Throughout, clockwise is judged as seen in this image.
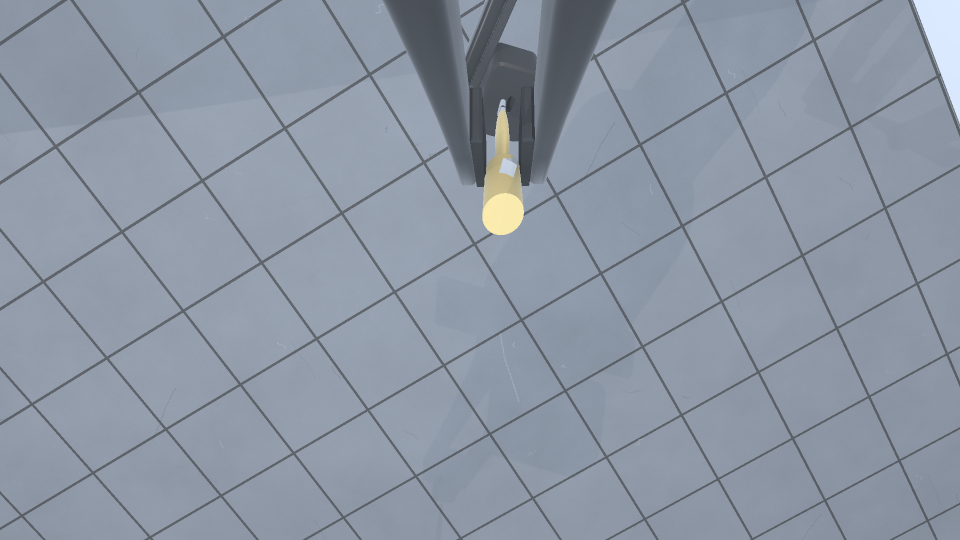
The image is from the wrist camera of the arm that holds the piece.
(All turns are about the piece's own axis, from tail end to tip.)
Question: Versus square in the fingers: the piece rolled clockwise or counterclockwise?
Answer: clockwise
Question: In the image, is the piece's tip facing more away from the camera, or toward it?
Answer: away
